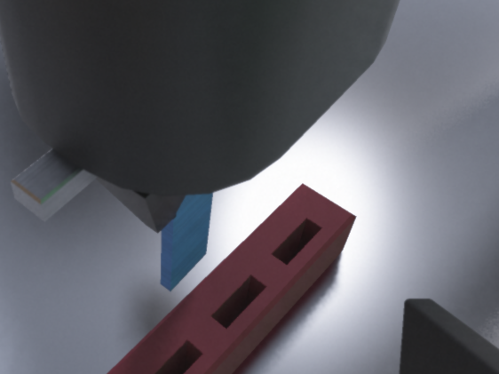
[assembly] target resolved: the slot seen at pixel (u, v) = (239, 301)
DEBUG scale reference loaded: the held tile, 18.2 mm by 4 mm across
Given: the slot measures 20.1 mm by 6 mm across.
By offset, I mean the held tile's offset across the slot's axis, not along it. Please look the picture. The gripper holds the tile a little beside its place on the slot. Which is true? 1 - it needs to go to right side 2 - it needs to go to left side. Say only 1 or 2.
1

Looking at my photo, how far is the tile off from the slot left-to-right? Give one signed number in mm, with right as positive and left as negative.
-18.2 mm

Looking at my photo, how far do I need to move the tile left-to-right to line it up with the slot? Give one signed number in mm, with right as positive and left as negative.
+18.2 mm

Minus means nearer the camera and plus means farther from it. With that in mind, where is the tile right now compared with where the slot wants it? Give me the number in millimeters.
+4.3 mm

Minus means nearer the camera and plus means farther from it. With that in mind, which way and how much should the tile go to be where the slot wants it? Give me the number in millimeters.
-4.3 mm

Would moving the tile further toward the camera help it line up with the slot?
Yes

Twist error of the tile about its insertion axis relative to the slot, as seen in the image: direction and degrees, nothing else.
counterclockwise 3°
